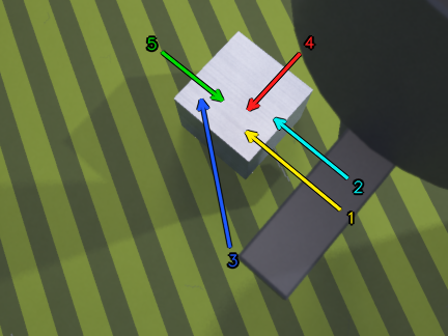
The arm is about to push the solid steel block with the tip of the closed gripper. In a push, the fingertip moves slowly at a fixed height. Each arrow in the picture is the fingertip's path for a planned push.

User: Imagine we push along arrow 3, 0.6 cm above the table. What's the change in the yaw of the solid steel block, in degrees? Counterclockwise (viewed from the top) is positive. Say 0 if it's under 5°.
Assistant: -24
